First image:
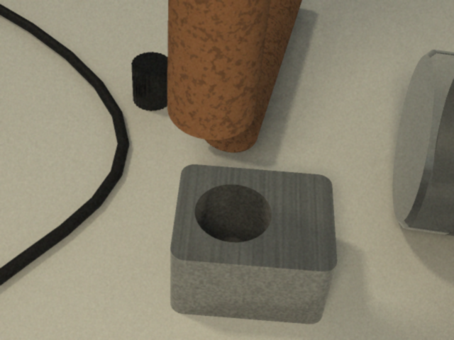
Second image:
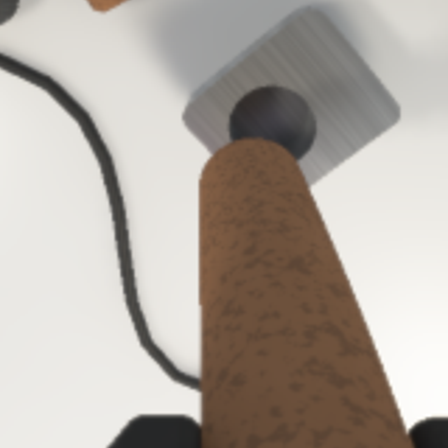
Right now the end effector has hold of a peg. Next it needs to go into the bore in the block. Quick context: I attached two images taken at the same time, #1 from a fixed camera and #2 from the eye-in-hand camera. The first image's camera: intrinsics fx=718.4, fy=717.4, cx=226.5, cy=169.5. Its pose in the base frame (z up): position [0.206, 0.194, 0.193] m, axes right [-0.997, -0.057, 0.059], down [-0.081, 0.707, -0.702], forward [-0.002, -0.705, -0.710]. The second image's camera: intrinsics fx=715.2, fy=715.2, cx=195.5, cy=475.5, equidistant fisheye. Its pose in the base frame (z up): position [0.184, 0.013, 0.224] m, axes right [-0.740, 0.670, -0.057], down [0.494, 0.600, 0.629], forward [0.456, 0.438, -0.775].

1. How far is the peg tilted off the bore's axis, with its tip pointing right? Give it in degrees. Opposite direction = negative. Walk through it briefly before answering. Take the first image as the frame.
Tip at (211, 113)
30 mm back along its center line: (217, 22)
If it were straight, that would be at (216, 17)
The difference has a component of 1.7 px right
At about 4.23 px/mm, that's 1.7 / 4.23 = 0.4 mm
Its back end leans asin(0.4 / 30) = 1° that way, so its tip points left
Answer: -1

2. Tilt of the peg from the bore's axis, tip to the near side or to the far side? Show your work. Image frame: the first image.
Tip at (211, 113)
30 mm back along its center line: (217, 22)
If it were straight, that would be at (216, 17)
The difference has a component of 5.0 px to the near side
At about 2.38 px/mm, that's 5.0 / 2.38 = 2.1 mm
Its back end leans asin(2.1 / 30) = 4° that way, so its tip points to the far side
Answer: far side
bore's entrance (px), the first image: (233, 212)
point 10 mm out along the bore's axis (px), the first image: (235, 190)
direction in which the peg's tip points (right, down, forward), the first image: [-0.07, 0.65, 0.76]
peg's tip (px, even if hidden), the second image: (251, 185)
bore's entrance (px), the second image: (272, 127)
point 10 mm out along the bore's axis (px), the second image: (274, 135)
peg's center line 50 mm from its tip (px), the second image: (271, 282)
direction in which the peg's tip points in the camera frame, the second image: [0.00, -0.66, 0.75]
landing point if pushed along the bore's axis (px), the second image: (249, 147)
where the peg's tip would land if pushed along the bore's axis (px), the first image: (205, 210)

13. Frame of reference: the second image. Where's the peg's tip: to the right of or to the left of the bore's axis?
left
